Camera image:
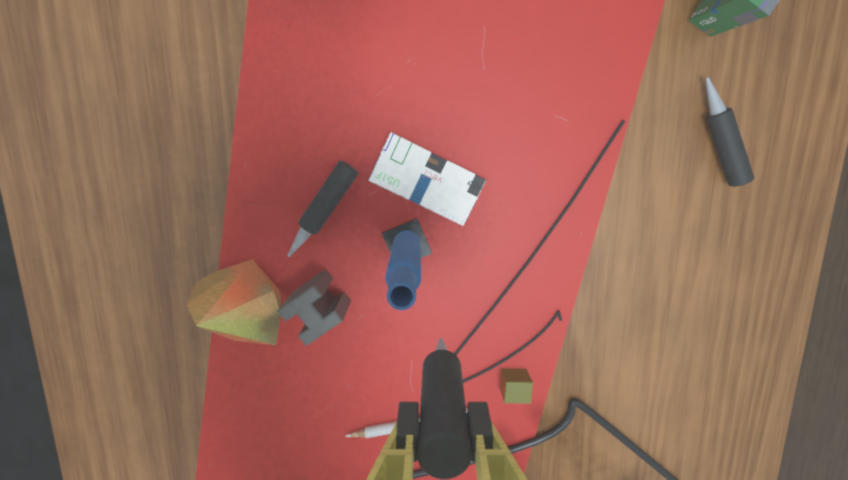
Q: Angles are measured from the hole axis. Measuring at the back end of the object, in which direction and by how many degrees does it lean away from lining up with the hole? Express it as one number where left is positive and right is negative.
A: +2°
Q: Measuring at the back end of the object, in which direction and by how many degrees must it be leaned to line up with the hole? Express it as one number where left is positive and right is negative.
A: -2°
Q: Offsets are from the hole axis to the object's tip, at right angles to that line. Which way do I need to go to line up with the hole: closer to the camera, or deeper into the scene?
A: Closer to the camera.
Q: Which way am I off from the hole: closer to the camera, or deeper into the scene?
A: Deeper into the scene.
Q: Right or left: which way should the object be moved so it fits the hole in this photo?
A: left
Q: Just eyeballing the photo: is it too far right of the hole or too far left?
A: It's too far right.
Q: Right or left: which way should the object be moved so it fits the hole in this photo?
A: left
